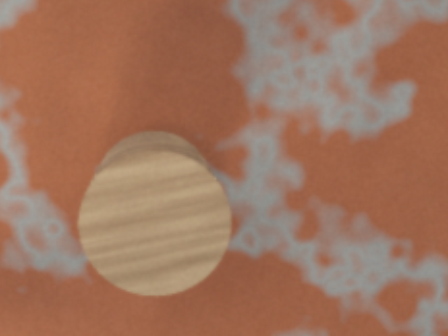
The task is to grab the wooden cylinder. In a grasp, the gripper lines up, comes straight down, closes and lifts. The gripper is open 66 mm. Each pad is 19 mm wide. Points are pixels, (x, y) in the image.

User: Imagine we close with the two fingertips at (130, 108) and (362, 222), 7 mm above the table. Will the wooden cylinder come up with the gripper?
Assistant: No.
